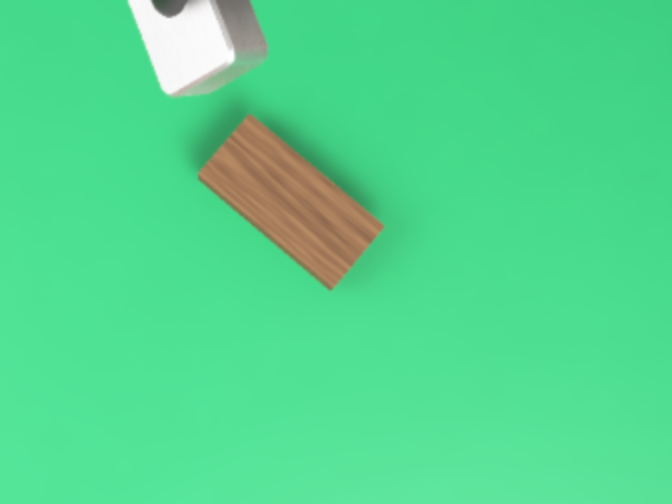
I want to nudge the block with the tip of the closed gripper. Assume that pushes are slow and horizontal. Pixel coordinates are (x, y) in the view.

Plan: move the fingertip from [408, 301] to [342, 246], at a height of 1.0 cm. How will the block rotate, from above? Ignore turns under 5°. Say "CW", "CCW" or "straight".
straight
